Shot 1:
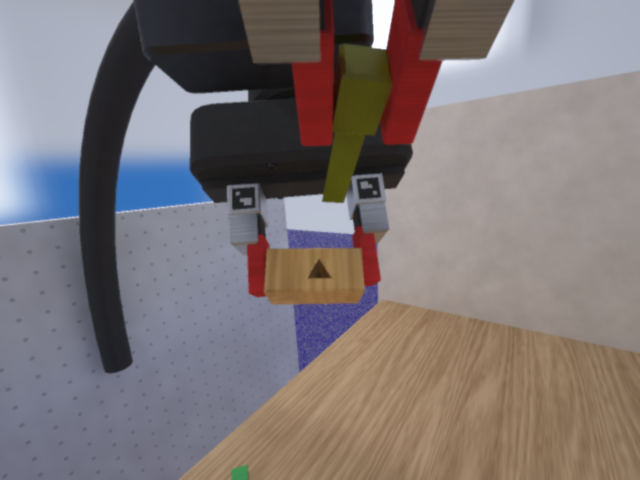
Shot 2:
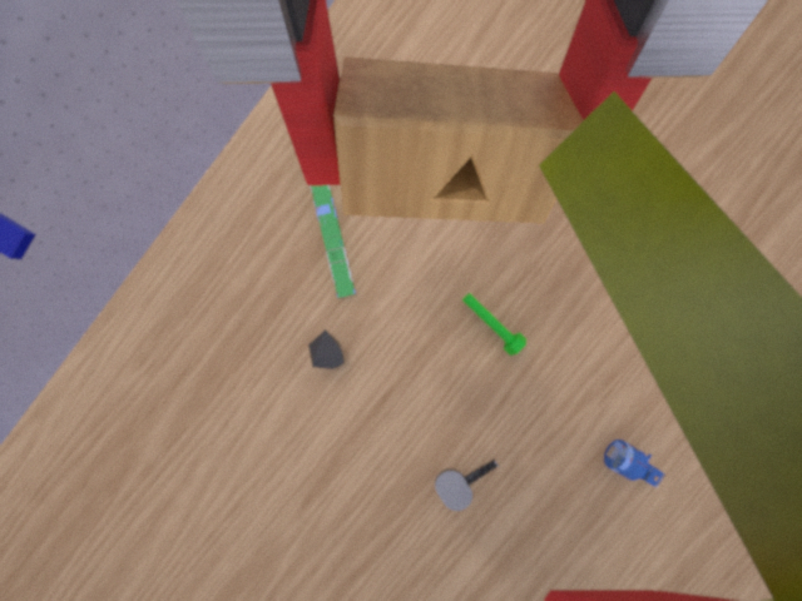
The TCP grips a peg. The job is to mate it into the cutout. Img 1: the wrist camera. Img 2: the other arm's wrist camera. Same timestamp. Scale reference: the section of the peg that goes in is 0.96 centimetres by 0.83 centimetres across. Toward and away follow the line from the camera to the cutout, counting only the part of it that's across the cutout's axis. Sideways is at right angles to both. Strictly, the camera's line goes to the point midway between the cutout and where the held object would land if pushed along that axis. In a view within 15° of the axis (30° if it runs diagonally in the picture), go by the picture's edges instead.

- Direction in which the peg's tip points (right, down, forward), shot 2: [-0.12, -0.82, 0.56]
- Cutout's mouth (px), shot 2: (464, 187)
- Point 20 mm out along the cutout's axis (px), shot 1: (319, 255)
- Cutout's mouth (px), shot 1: (319, 271)
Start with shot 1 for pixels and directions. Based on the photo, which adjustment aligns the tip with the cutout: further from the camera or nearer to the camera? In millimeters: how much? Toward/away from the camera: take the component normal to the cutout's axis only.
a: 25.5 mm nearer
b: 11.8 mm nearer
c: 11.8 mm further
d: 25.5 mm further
a
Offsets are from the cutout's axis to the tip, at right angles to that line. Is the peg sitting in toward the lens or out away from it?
out
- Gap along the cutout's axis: 25.1 mm
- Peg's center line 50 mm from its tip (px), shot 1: (358, 93)
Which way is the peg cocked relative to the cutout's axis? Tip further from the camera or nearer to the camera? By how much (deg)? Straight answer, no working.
Nearer, 1°
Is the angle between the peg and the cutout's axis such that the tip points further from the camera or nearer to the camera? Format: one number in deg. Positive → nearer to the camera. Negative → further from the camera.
1
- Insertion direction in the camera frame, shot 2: [-0.03, -0.83, 0.56]
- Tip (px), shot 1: (332, 197)
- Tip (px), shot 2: (587, 143)
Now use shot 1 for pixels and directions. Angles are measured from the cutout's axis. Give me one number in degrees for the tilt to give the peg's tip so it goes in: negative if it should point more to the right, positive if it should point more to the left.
-5°
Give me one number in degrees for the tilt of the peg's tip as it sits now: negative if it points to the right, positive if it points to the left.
+5°
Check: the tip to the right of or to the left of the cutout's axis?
Right
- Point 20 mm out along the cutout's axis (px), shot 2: (477, 258)
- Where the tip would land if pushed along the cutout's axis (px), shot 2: (536, 50)
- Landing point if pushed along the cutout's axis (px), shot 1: (330, 225)
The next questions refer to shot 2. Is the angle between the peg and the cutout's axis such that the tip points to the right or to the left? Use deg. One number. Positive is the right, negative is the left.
-5
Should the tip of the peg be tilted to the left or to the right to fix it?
The tip should be tilted to the right.
